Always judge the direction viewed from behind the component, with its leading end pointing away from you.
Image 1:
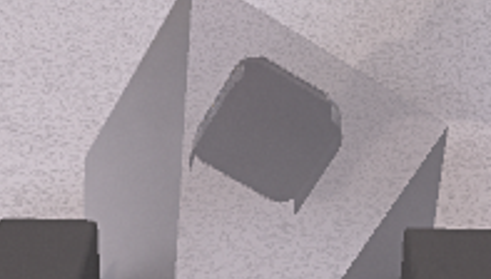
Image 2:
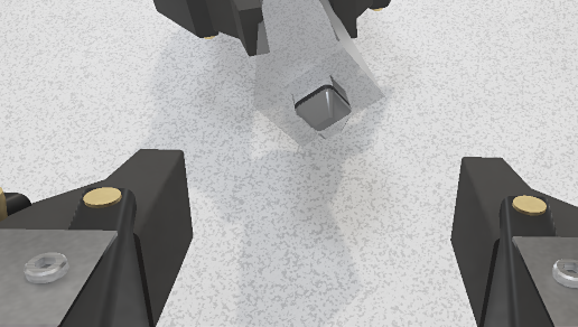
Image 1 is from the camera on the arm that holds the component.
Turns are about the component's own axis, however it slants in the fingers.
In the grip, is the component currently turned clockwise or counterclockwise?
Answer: Clockwise
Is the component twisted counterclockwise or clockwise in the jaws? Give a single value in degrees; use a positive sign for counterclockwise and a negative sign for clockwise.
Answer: -30
